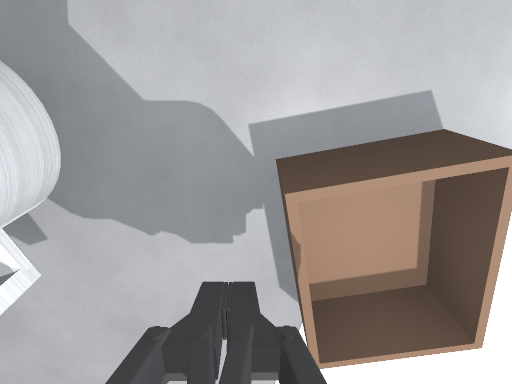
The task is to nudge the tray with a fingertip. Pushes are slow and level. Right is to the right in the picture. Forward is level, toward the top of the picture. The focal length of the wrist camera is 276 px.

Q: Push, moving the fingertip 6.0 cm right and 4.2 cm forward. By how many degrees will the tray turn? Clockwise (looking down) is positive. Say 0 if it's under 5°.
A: 36

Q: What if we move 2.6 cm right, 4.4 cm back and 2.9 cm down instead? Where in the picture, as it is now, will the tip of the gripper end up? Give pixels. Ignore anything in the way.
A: (279, 315)

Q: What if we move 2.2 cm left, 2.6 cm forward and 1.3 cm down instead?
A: (178, 229)

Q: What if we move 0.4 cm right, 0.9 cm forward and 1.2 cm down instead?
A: (238, 262)

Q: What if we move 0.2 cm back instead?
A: (229, 300)
